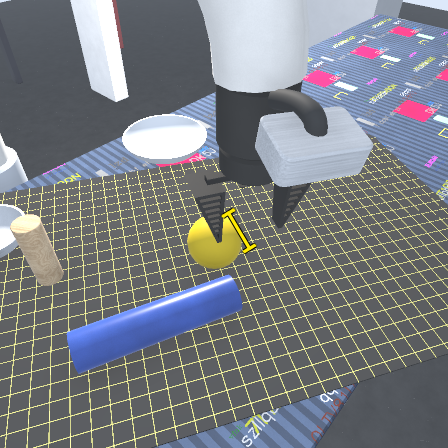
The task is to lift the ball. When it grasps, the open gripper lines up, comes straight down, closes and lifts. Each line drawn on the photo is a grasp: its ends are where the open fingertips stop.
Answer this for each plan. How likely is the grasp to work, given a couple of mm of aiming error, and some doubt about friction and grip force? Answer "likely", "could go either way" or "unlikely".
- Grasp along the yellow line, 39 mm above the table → unlikely
